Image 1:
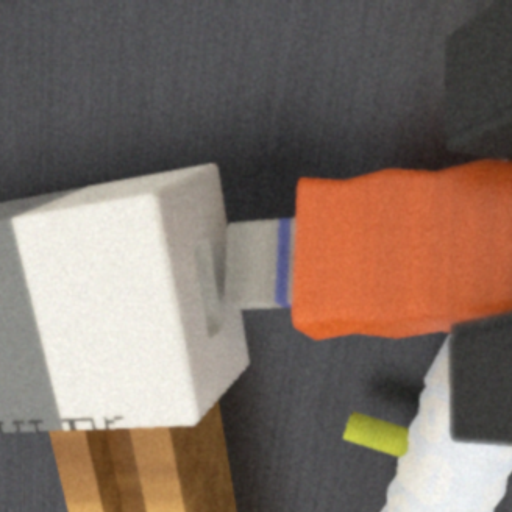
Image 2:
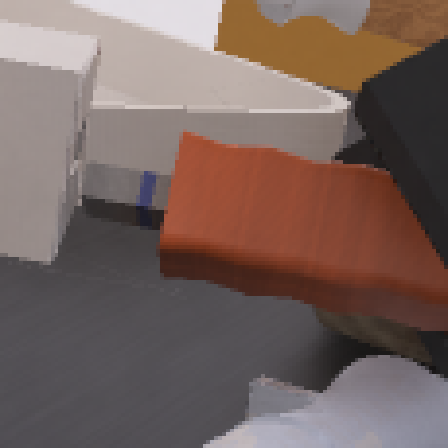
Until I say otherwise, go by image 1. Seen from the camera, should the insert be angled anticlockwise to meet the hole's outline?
Yes

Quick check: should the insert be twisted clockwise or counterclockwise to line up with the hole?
counterclockwise

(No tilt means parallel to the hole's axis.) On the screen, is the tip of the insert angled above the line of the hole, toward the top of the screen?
Yes

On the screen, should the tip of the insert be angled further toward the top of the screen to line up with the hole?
No

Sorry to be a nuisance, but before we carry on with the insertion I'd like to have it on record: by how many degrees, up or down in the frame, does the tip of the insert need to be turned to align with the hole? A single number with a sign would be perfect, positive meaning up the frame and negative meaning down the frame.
-4°

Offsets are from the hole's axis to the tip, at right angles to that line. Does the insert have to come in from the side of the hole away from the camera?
Yes

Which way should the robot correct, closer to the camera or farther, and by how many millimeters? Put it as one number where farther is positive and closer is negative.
-3.7 mm

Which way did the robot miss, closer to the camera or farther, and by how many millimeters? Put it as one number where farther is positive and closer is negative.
+3.7 mm

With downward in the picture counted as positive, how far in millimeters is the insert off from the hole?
-1.9 mm
